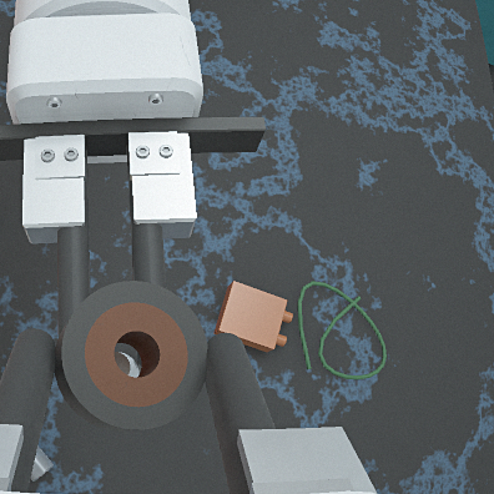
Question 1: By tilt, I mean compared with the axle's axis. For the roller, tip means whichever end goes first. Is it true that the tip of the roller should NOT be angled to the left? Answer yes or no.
yes

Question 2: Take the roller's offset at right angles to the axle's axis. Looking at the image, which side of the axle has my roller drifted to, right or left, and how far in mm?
Right, 1.8 mm

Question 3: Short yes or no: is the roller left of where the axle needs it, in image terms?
No

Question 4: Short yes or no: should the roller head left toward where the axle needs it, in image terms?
Yes
